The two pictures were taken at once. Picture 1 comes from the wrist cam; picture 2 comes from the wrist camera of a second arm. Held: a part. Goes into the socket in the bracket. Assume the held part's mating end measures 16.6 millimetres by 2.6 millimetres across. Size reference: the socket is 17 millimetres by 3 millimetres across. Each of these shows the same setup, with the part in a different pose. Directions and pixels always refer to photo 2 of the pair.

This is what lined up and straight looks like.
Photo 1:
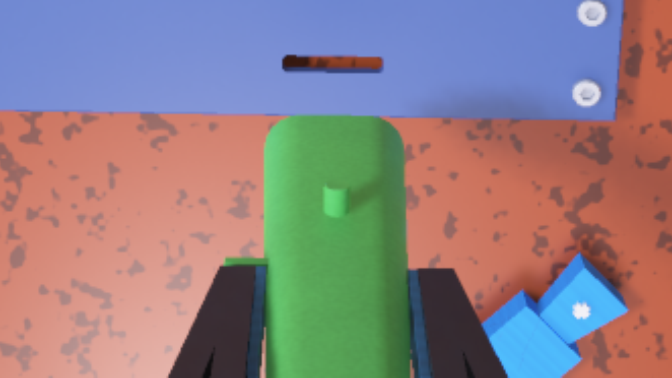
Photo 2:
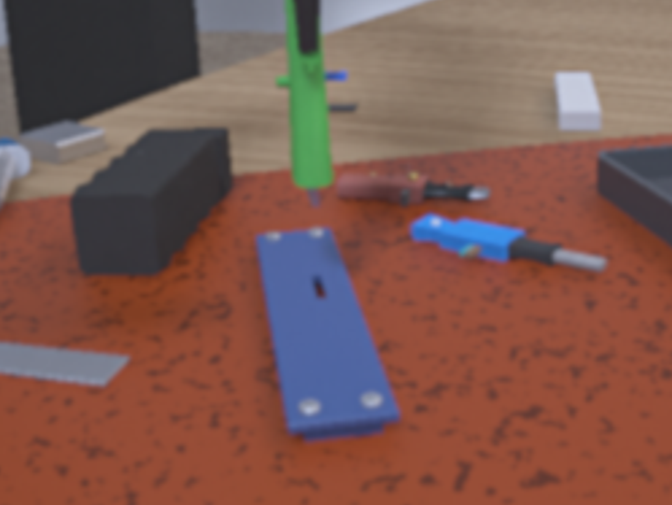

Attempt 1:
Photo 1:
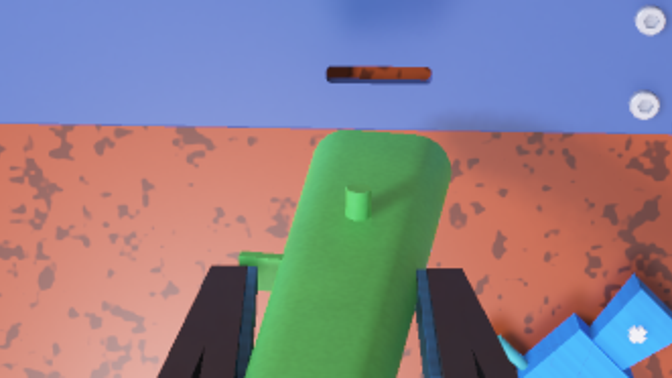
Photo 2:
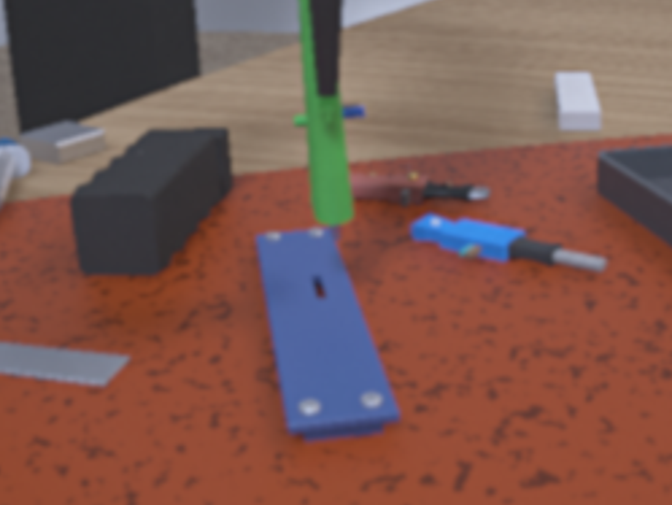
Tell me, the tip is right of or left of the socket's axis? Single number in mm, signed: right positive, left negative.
5

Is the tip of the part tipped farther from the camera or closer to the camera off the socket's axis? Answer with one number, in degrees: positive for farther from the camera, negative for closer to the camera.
9

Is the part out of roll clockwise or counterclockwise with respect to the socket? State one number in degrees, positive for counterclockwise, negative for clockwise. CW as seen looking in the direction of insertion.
0

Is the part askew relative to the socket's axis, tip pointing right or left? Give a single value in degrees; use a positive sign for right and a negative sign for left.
2
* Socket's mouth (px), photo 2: (318,286)

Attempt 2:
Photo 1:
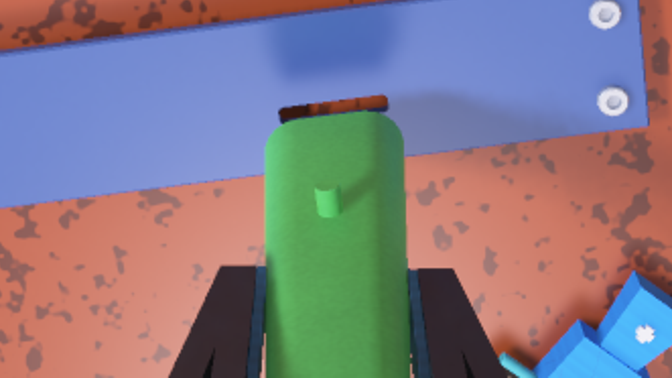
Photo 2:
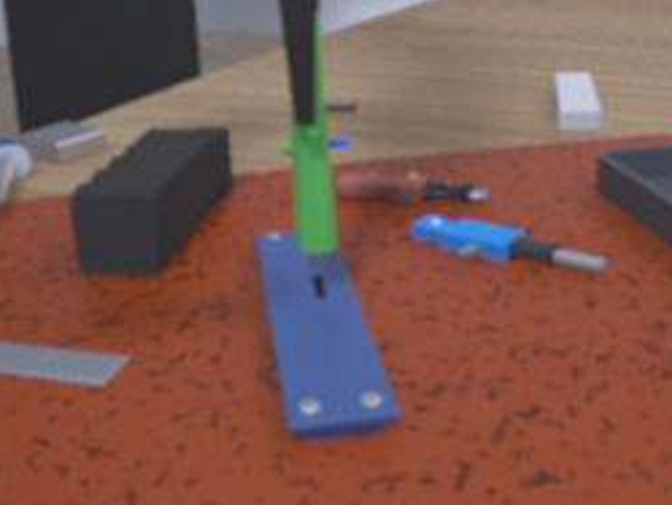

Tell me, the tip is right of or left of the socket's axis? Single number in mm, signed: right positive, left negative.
0

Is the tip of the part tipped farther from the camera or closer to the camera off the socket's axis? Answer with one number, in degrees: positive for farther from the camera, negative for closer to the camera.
0

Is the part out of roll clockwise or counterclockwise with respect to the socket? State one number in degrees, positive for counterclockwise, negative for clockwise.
0

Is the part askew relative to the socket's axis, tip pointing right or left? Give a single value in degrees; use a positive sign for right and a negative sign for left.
0
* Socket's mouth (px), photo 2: (318,286)

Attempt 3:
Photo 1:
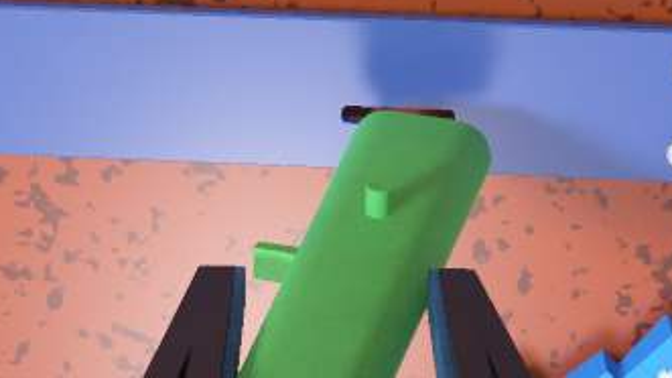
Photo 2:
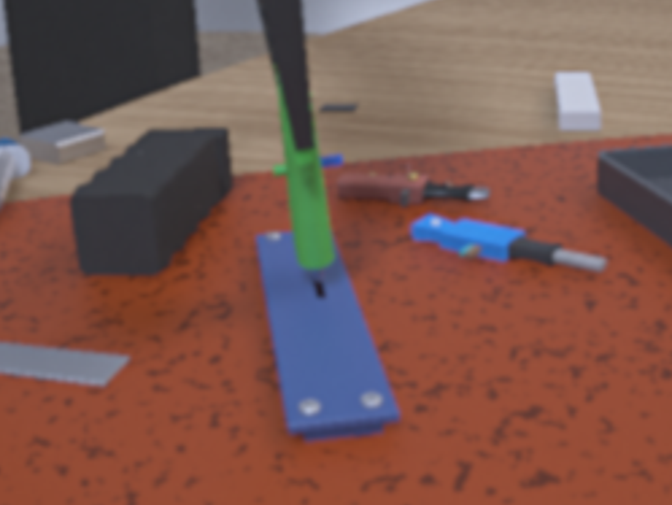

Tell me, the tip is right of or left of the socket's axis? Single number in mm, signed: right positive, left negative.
-1

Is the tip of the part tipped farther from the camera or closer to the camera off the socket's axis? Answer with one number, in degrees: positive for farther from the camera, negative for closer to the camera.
13

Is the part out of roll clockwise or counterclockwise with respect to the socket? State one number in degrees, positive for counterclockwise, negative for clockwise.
0

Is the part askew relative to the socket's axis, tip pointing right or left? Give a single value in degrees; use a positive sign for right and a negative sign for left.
3
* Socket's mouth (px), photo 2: (318,286)

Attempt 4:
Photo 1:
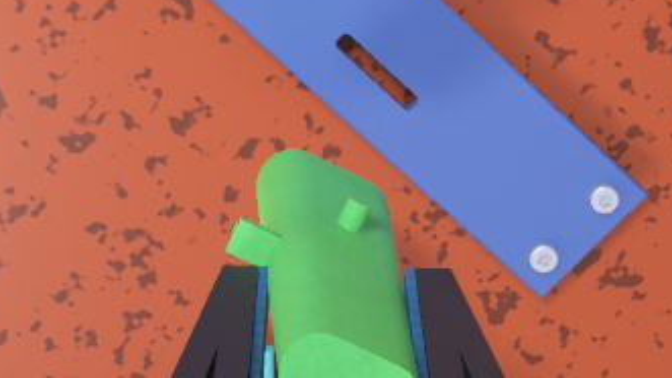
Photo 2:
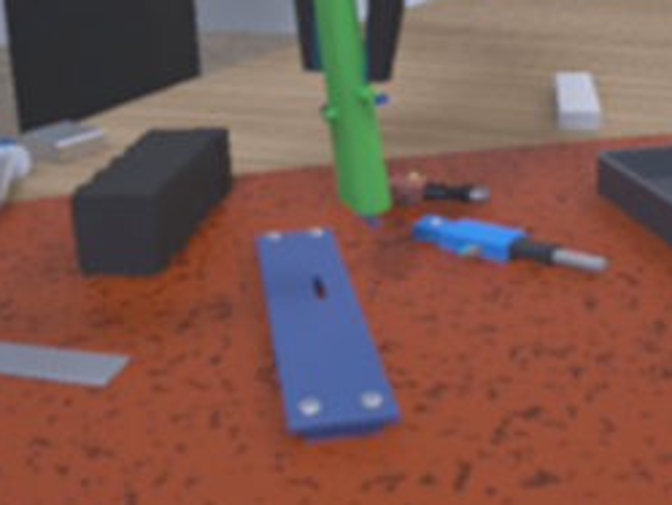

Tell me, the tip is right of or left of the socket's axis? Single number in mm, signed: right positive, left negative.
15

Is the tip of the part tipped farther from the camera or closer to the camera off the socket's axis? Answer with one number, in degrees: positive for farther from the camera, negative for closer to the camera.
7

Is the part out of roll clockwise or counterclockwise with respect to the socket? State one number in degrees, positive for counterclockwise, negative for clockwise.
17

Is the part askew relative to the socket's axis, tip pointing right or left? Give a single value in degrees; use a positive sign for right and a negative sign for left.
5
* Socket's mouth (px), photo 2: (318,286)

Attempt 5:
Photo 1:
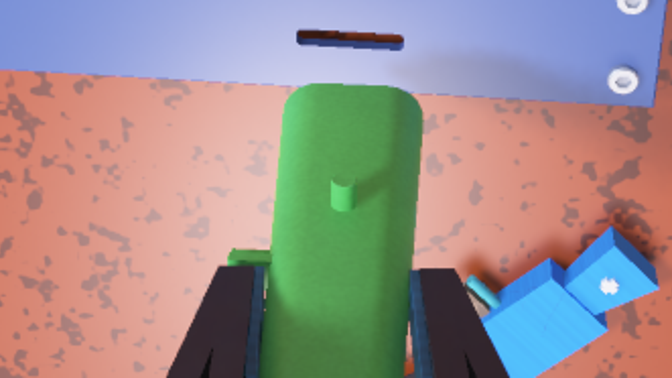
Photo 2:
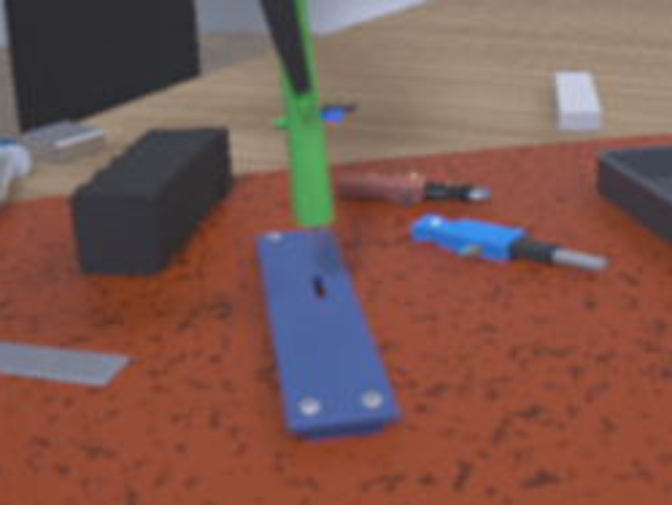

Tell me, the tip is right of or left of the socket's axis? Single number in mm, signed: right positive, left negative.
0

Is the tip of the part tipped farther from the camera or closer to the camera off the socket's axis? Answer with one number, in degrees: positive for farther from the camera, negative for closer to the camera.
-1

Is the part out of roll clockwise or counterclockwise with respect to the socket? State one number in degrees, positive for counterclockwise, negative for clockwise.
0

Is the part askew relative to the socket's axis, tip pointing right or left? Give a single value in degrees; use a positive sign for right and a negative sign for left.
3
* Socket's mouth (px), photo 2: (318,286)
